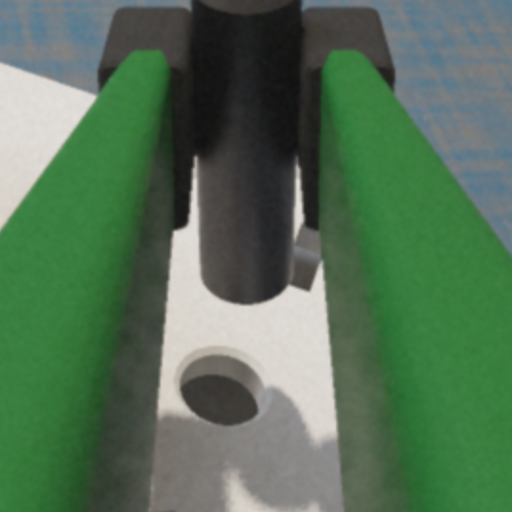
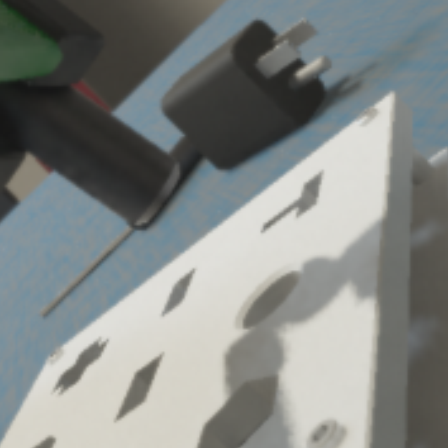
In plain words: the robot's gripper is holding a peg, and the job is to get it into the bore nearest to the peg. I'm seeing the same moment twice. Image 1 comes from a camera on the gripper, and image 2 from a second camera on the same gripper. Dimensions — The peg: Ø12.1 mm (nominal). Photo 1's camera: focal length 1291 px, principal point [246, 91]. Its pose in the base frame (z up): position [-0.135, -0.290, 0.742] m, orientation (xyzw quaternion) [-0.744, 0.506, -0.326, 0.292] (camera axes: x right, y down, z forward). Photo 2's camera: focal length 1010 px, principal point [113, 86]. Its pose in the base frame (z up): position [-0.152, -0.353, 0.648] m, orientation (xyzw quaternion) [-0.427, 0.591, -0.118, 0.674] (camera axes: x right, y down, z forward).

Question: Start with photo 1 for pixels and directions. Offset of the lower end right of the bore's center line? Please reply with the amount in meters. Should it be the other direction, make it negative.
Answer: -0.001
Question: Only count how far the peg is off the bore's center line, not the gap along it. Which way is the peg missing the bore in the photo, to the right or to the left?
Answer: It's missing it to the left.
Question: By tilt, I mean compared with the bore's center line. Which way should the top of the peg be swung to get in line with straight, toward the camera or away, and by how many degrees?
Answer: Away from the camera, 2°
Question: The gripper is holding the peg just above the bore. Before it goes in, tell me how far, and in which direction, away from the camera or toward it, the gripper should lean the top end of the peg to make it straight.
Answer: 2 degrees, away from the camera
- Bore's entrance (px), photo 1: [223, 385]
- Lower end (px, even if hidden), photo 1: [246, 278]
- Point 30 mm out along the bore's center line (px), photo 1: [266, 236]
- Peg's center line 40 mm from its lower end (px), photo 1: [246, 28]
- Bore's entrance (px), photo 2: [267, 295]
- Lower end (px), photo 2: [162, 197]
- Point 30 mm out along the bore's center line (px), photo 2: [131, 156]
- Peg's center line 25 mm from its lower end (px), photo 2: [26, 103]
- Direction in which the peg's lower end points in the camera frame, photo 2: [0.82, 0.57, 0.03]
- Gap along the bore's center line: 0.022 m
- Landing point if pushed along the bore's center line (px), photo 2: [263, 300]
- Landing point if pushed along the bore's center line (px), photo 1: [216, 385]
